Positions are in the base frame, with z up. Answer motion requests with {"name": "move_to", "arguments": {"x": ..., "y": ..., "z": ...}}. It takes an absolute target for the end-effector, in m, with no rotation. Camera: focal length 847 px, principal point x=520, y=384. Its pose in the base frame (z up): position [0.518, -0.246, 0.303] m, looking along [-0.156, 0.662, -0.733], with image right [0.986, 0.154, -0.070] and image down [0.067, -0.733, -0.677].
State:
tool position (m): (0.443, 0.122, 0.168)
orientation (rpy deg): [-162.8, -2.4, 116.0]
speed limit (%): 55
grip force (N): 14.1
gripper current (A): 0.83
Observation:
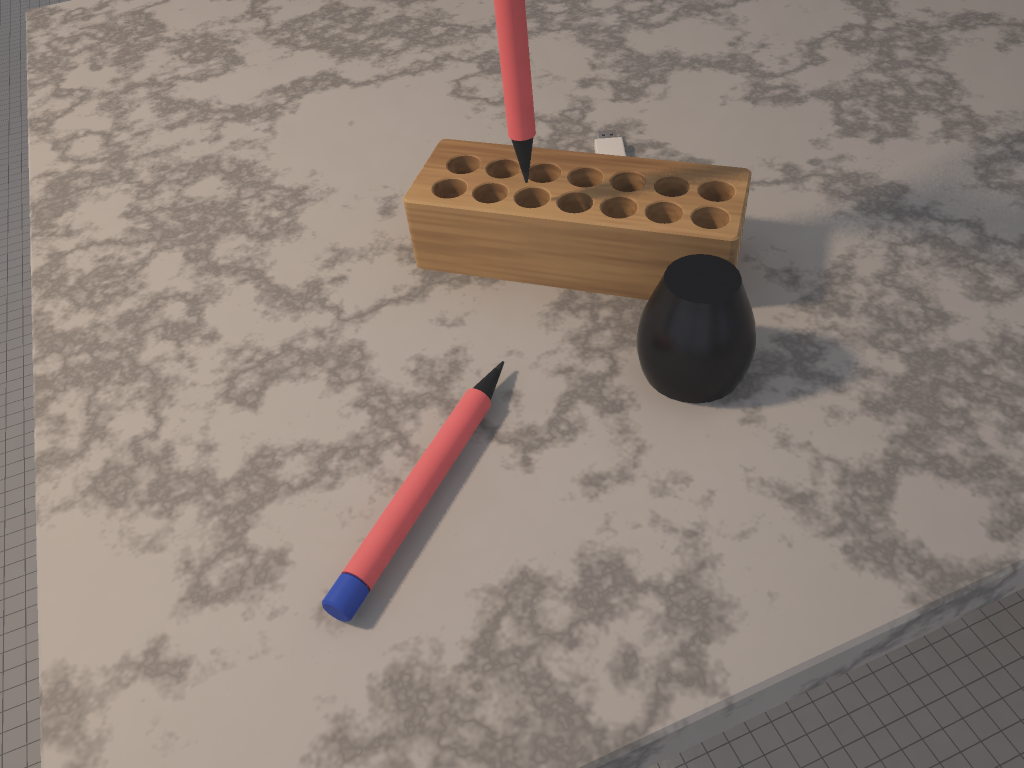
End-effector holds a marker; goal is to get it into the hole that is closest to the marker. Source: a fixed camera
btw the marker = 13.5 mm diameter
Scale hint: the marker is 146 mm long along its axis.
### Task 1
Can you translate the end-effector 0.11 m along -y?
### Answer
{"name": "move_to", "arguments": {"x": 0.443, "y": 0.012, "z": 0.168}}

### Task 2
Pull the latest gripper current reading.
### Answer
0.83 A
